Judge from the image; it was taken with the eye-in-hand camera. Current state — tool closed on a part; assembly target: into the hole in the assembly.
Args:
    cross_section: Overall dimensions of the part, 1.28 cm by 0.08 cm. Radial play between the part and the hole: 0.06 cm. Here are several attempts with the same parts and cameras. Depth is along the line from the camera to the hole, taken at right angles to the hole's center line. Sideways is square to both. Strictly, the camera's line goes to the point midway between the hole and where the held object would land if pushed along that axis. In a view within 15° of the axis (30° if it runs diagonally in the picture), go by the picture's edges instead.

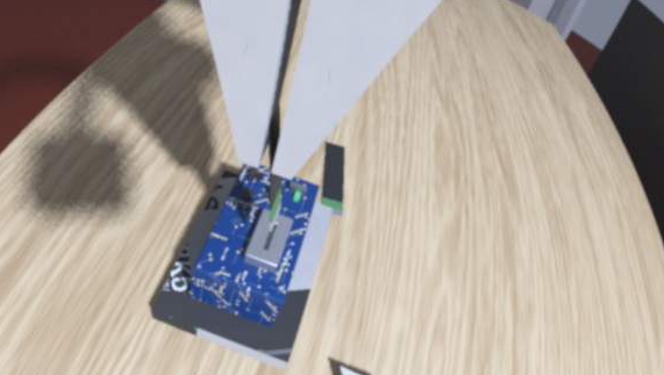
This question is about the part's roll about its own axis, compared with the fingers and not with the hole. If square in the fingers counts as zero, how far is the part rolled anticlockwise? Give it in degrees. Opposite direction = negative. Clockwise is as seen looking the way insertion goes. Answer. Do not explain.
-1

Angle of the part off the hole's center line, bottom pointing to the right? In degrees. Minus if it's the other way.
14

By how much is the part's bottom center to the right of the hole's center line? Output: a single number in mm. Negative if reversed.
-0.3

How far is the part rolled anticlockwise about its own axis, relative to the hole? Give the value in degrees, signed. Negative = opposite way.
0

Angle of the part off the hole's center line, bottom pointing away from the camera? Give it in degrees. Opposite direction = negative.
-5
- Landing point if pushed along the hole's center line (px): [266, 244]

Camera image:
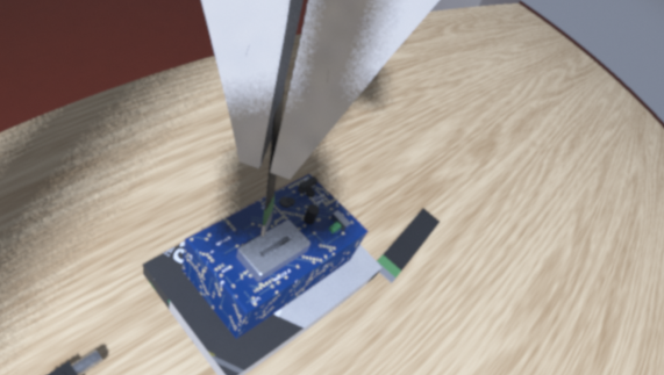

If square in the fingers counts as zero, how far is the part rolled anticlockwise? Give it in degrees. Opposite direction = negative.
-2

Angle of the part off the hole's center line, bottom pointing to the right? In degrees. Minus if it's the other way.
11

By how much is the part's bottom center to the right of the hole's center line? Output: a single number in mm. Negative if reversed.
-5.1

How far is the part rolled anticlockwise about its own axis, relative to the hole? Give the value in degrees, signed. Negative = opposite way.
33

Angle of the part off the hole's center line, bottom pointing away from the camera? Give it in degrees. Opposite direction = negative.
-19
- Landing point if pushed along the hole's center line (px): [263, 238]

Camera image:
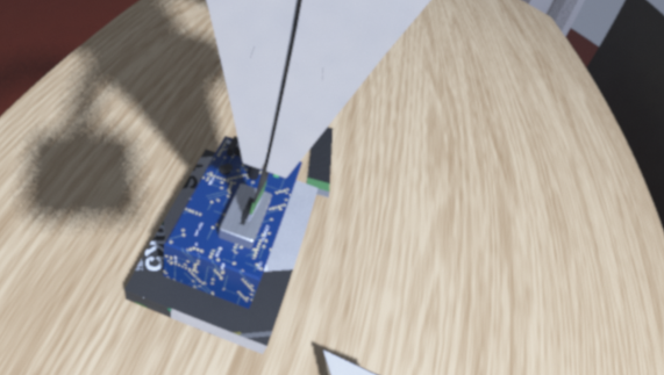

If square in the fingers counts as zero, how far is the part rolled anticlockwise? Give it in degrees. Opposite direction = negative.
-4

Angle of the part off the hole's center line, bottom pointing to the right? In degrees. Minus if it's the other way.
0

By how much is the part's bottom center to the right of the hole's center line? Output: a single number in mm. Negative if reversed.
2.8

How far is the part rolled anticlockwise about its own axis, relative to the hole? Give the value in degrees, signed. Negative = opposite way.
-4

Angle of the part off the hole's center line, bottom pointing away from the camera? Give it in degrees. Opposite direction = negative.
0
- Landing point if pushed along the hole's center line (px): [253, 215]

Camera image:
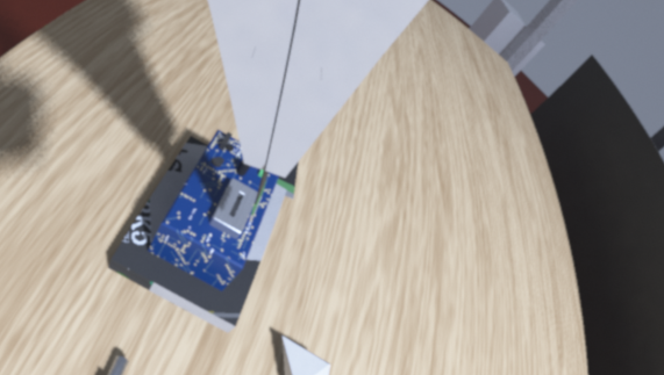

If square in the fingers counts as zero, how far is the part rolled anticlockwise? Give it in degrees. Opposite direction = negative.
0

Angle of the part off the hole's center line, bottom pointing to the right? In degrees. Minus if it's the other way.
14

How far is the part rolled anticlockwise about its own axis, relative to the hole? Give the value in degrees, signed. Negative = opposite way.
0
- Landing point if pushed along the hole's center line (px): [236, 233]

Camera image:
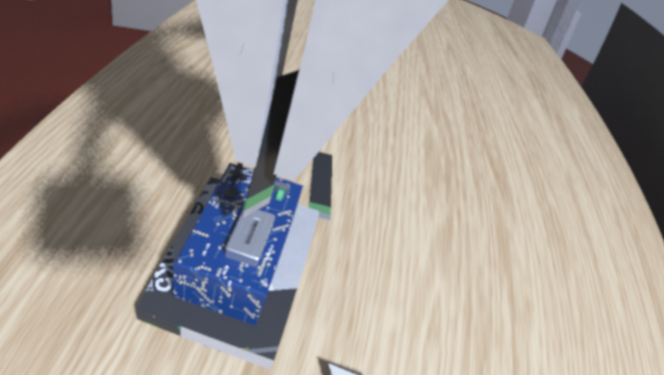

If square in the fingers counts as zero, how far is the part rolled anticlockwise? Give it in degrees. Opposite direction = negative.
-32

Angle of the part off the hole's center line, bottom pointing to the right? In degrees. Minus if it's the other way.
-2

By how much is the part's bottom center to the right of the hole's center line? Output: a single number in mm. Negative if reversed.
-0.3

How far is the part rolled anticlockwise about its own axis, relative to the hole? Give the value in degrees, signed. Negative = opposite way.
-32

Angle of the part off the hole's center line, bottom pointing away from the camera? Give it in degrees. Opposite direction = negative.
4
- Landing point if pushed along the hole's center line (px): [249, 235]
